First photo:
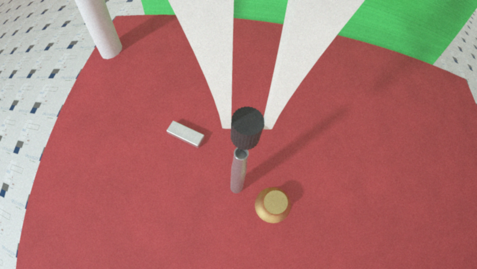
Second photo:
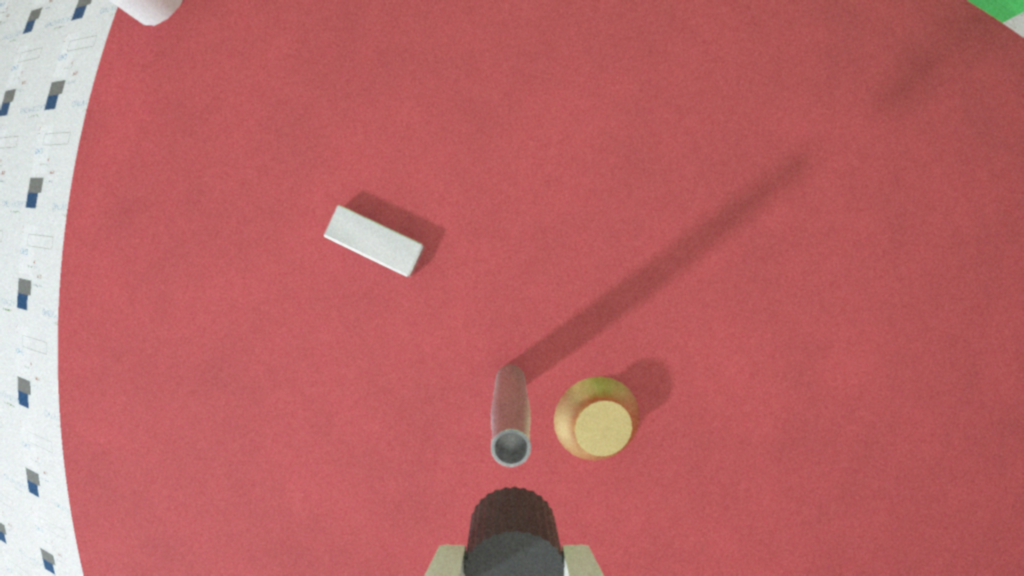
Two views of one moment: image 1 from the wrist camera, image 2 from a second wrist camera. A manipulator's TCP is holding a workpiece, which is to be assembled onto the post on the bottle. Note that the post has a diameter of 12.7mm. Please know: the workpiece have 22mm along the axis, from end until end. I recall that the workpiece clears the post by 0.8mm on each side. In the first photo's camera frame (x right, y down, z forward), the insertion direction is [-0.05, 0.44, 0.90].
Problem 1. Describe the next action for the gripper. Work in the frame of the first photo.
Move the workpiece 1.0 mm to the left and 5.3 mm further from the camera. Then slide it straight on.
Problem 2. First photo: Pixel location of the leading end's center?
(245, 136)
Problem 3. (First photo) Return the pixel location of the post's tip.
(241, 153)
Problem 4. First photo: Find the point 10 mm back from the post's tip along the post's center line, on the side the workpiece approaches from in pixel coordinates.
(242, 148)
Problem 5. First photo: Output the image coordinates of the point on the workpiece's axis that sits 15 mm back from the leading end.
(246, 126)
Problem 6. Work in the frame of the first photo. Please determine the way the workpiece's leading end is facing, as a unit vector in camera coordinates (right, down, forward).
[-0.06, 0.43, 0.90]
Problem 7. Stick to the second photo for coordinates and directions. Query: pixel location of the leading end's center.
(512, 524)
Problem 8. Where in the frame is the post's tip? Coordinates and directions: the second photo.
(510, 448)
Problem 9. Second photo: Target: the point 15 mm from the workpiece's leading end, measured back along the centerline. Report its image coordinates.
(513, 555)
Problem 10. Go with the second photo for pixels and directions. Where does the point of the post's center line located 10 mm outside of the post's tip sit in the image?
(511, 458)
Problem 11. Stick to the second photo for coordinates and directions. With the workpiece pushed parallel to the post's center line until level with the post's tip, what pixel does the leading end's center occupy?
(511, 464)
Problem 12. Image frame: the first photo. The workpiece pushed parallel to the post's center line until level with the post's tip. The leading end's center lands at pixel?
(241, 158)
